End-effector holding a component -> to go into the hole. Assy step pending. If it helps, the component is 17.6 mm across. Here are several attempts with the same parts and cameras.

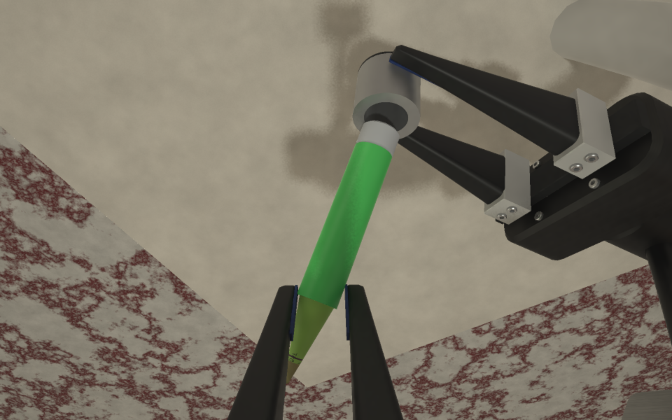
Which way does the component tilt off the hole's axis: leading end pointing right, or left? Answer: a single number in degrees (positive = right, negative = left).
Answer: 15
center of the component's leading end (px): (381, 130)
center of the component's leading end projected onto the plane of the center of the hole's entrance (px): (382, 125)

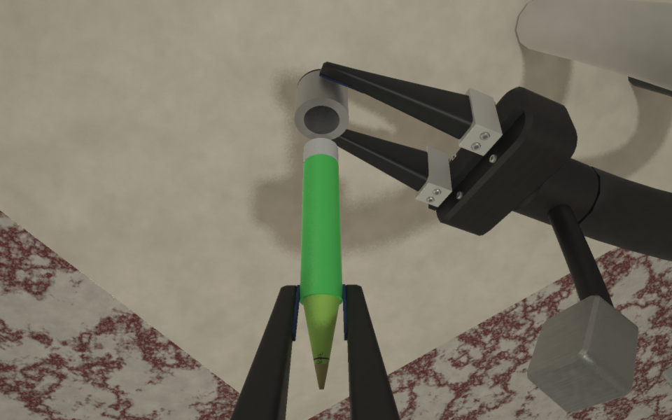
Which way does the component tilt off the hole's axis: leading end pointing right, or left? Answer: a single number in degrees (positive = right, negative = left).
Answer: -1
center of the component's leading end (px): (320, 148)
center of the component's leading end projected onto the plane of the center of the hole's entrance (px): (321, 117)

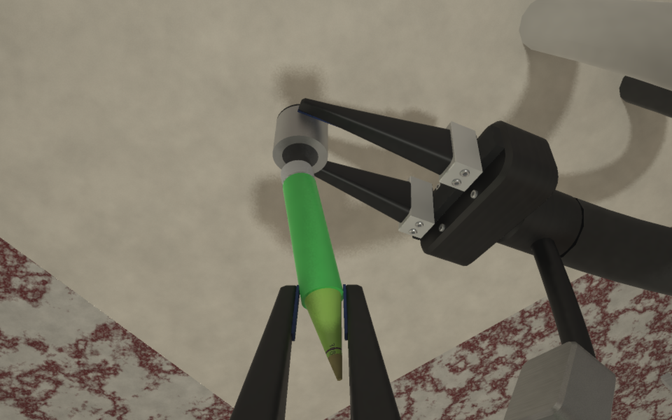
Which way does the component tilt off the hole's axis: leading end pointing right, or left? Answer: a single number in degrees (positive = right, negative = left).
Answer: -10
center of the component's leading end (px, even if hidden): (296, 172)
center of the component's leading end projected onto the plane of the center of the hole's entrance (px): (297, 160)

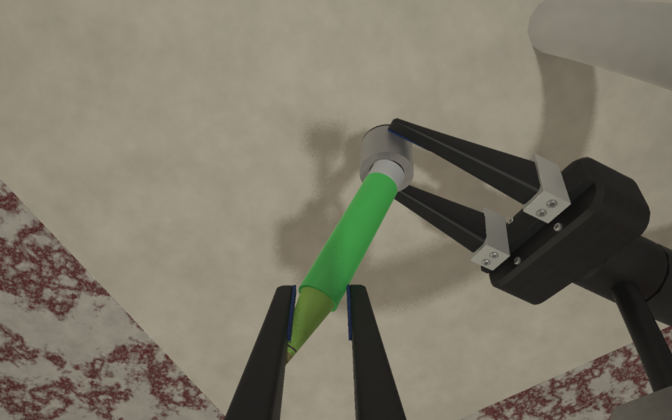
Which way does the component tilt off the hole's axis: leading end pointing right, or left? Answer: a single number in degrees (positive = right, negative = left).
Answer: 20
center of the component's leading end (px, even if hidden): (389, 171)
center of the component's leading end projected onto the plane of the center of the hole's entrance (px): (389, 158)

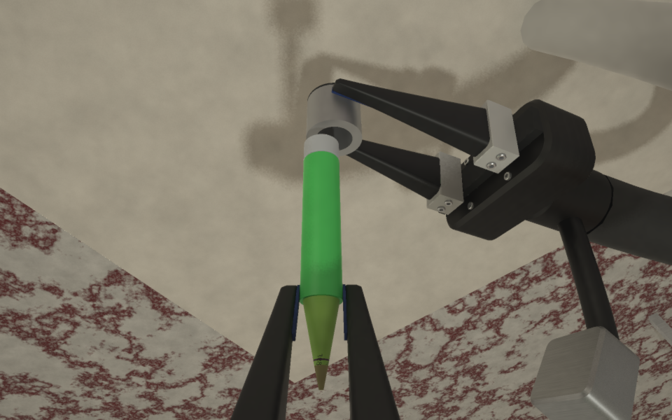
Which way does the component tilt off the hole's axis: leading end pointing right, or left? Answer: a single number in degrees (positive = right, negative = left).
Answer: 0
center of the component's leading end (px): (321, 144)
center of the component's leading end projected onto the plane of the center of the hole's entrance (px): (321, 127)
